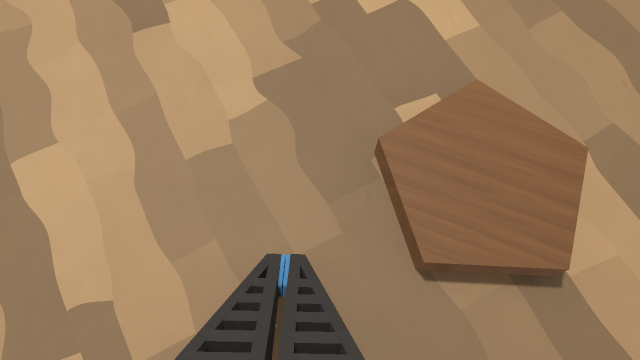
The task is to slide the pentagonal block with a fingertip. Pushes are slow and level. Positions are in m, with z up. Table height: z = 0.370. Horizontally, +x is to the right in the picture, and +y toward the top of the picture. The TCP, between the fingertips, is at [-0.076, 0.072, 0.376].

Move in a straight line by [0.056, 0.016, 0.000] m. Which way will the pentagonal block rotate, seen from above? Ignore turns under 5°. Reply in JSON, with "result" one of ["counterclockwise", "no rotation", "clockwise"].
{"result": "counterclockwise"}

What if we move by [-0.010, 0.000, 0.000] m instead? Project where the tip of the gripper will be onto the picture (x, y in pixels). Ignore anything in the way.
[256, 259]
